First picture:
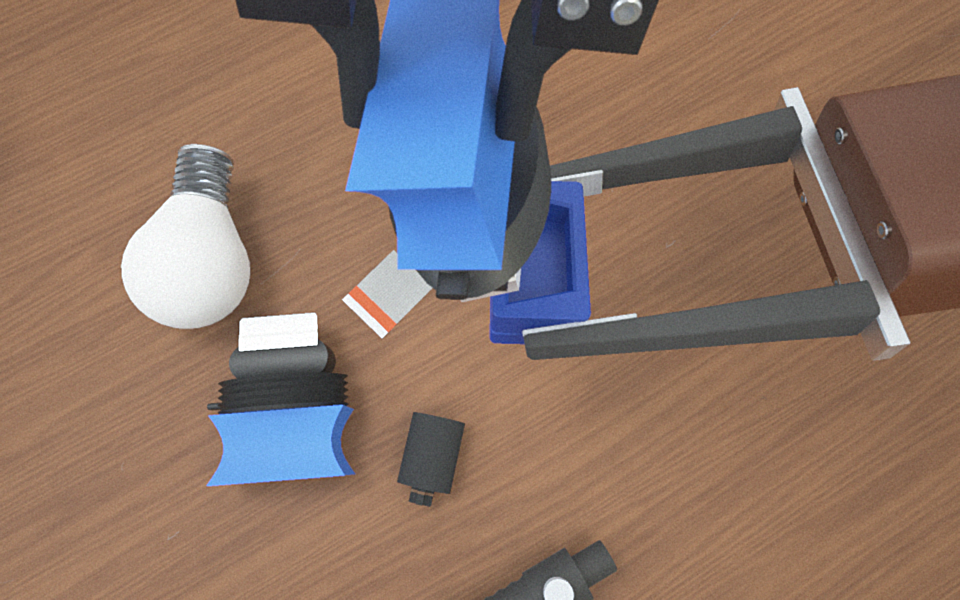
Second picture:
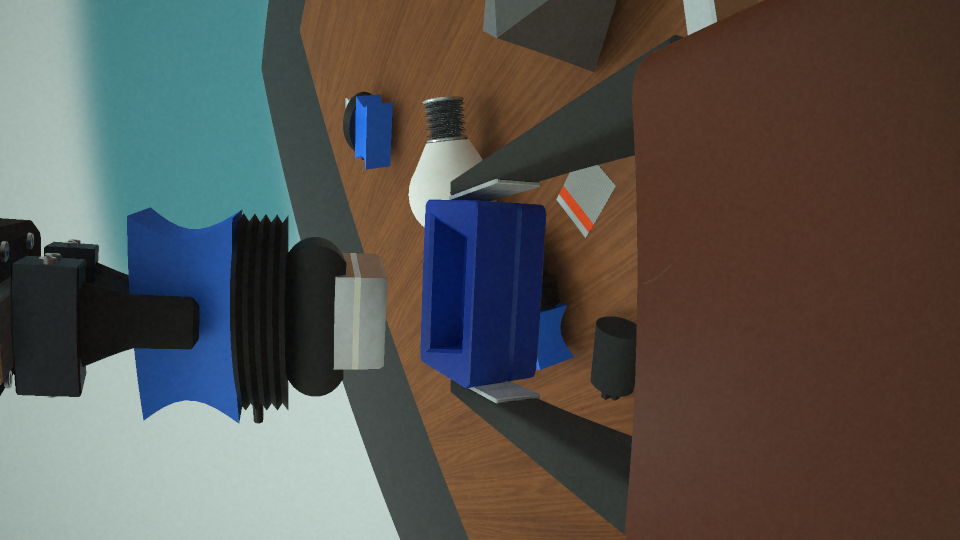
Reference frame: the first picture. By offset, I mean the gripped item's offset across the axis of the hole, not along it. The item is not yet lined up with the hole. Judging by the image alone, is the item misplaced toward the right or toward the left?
Toward the left

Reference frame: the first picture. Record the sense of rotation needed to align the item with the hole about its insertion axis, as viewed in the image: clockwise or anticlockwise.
anticlockwise

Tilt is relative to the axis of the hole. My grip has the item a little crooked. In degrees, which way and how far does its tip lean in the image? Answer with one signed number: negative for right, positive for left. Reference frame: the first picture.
-13°

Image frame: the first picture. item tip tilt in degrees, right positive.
13

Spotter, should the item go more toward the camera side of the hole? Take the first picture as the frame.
No
